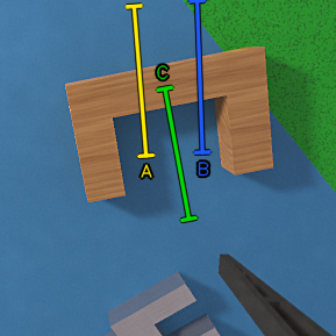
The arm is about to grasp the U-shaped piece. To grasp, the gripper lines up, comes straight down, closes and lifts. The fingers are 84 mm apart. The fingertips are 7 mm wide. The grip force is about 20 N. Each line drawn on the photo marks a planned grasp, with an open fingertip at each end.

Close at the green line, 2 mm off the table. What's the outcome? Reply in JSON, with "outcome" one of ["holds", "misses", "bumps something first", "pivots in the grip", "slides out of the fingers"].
{"outcome": "bumps something first"}
